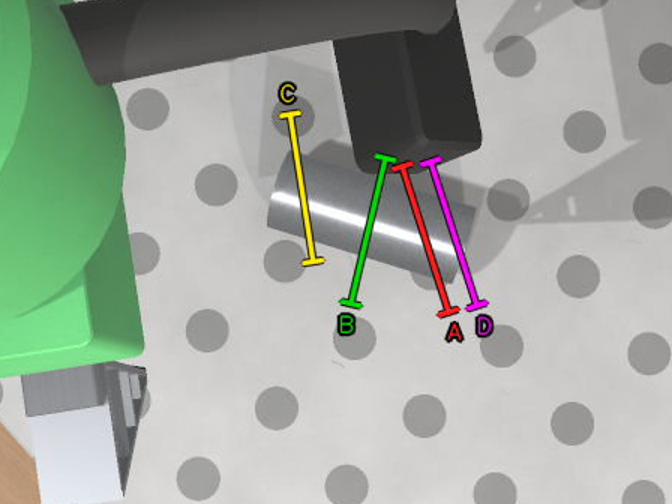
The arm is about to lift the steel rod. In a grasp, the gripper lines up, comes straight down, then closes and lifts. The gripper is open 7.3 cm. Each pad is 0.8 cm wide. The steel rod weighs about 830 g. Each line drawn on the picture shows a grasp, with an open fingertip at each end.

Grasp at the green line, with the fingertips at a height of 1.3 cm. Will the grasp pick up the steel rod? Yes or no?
Yes
